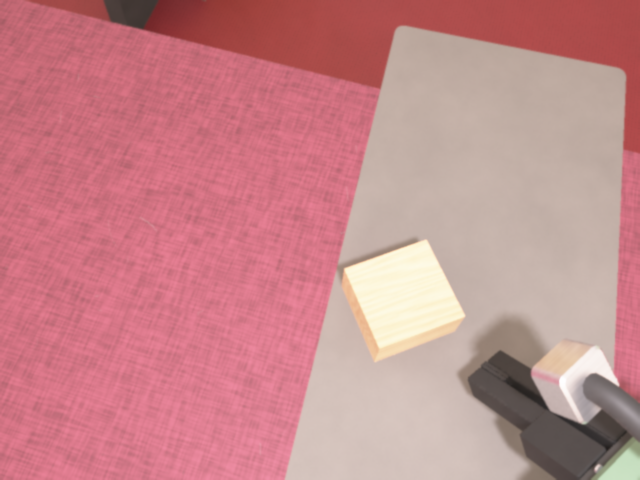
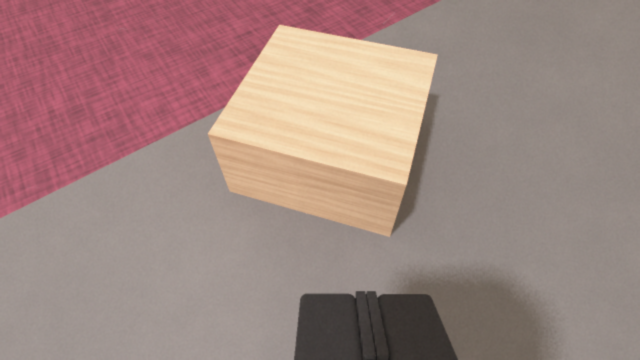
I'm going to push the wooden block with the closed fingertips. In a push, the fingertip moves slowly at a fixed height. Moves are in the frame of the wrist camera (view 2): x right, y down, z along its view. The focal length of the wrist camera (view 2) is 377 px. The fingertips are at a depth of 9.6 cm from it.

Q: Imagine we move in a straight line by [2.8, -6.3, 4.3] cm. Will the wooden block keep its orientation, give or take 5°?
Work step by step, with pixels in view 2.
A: The push goes from [364, 323] to [425, 107].
In view 2, it goes mostly up.
The center of mass is at [331, 124]. Projected to the push's height, it's at [331, 108].
The push's line passes right of the center of mass.
Pushing up, right of the center of mass, turns it counterclockwise.
Answer: No

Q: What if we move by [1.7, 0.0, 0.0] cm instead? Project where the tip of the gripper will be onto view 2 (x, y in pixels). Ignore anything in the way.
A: [429, 323]

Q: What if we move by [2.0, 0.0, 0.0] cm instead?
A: [441, 323]

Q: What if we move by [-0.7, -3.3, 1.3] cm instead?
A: [335, 192]
